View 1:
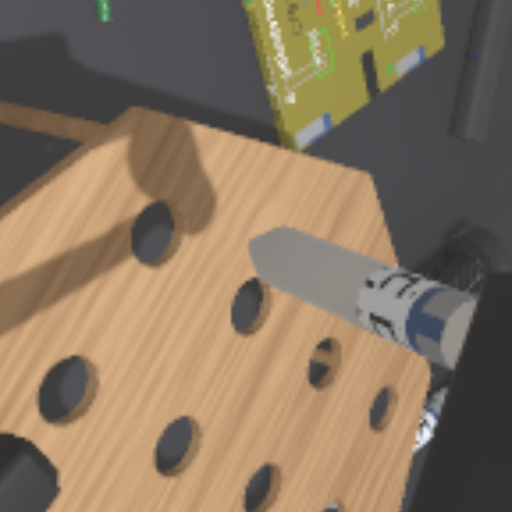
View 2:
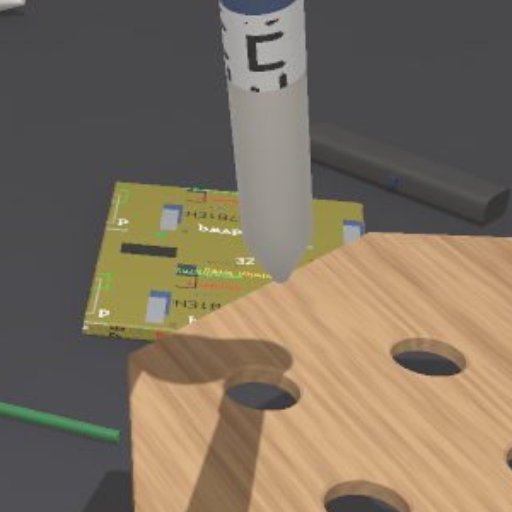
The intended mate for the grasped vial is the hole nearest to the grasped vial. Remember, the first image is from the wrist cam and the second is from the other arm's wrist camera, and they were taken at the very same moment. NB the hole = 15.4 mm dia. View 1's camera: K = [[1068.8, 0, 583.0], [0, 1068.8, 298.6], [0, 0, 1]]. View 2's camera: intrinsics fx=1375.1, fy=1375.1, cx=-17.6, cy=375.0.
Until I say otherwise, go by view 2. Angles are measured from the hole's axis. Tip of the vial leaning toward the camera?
No
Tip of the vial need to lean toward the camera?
Yes
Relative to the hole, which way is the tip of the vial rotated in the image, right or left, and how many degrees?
Right, 8.5 degrees
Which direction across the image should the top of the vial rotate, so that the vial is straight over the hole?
Right
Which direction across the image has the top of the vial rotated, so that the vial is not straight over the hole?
Left
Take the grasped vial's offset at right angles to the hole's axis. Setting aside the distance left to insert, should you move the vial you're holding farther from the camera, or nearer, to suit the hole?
Nearer
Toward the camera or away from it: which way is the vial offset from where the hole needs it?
Away
